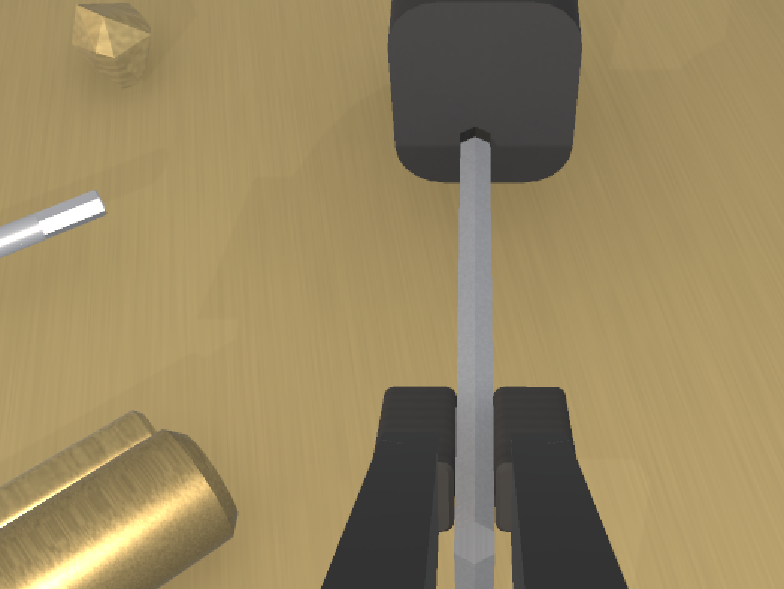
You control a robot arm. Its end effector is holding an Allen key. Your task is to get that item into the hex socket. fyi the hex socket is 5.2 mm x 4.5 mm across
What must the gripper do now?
It's lined up and straight, so guide it straight in.
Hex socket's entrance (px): [475, 140]
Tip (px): [475, 148]
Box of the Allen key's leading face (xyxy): [460, 136, 490, 160]
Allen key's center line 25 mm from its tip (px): [475, 277]
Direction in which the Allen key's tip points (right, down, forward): [0.00, -0.79, 0.62]
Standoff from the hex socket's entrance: 2 mm
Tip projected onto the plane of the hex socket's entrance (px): [475, 140]
